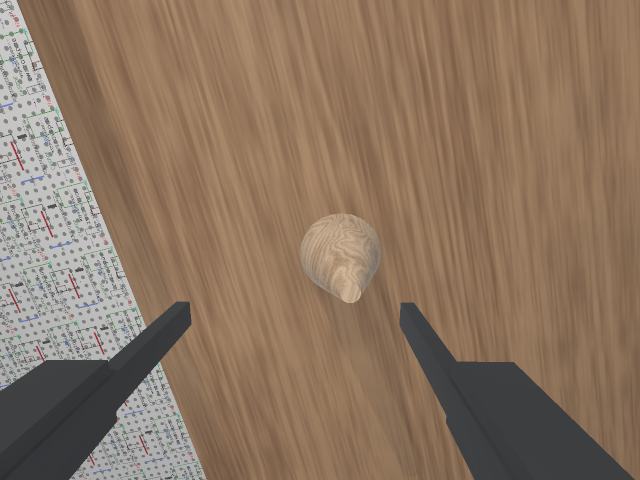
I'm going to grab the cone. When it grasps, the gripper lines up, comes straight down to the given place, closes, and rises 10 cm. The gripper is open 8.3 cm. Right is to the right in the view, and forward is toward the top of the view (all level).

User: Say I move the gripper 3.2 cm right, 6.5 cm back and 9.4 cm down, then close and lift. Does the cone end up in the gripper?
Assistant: No.
